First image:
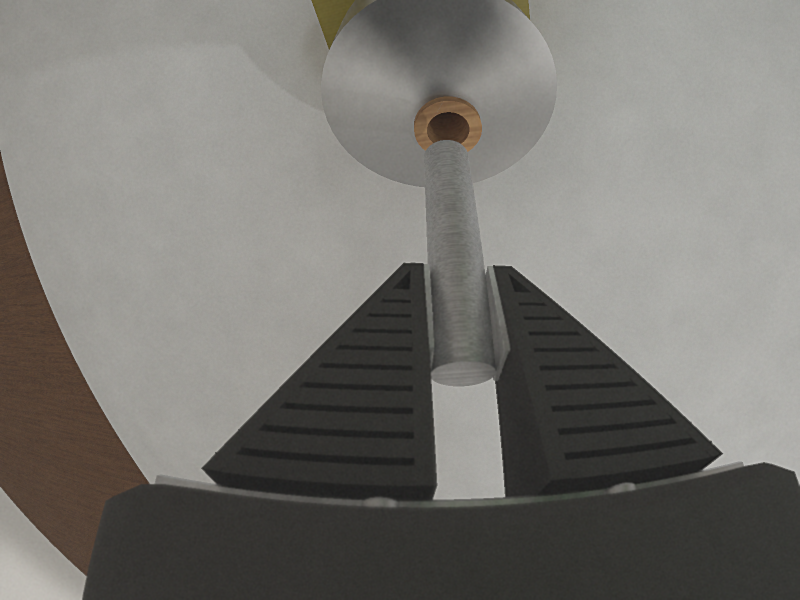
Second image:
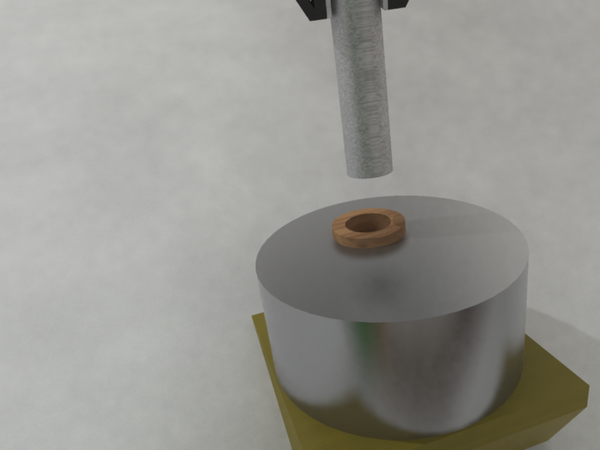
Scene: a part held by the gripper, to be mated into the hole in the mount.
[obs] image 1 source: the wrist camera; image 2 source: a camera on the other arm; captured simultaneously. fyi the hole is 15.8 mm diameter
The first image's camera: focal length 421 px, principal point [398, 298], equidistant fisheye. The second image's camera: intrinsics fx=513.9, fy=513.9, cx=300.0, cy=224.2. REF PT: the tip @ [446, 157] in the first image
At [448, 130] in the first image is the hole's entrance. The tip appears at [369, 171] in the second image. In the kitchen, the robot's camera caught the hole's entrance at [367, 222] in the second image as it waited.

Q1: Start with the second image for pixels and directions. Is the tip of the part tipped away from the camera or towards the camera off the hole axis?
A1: Towards
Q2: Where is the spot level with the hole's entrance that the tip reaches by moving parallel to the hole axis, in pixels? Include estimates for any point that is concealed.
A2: [374, 221]
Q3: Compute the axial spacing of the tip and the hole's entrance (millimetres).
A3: 18.1 mm
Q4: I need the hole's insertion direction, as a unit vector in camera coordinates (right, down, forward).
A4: [0.14, 0.91, 0.40]
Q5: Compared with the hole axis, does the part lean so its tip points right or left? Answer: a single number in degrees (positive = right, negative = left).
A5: 0
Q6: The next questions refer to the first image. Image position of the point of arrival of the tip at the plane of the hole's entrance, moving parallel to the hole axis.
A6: [442, 130]
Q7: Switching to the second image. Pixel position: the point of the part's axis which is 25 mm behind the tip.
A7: [362, 94]
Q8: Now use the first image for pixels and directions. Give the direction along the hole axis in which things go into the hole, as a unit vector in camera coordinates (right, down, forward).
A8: [0.01, -0.81, 0.58]
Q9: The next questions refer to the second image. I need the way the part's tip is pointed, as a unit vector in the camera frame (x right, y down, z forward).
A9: [0.13, 0.93, 0.35]
